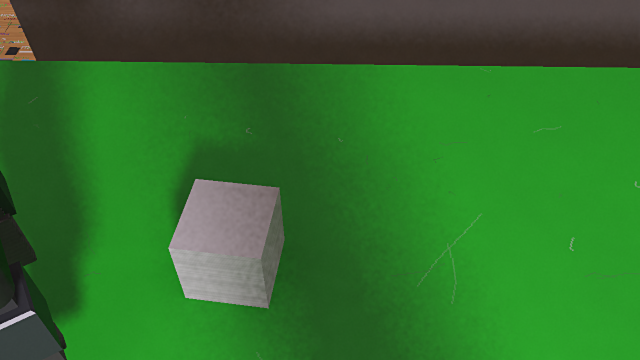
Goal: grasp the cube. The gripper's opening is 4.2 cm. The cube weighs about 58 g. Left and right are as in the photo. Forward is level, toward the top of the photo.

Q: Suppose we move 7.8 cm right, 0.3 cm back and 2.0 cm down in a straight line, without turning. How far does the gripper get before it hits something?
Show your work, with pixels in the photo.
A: Path of the gripper's tip: (19, 309) to (211, 337)
Height above the table: 2.5 cm to 0.5 cm
After 6.6 cm, a finger hits the cube at (173, 237).
Answer: About 6.6 cm
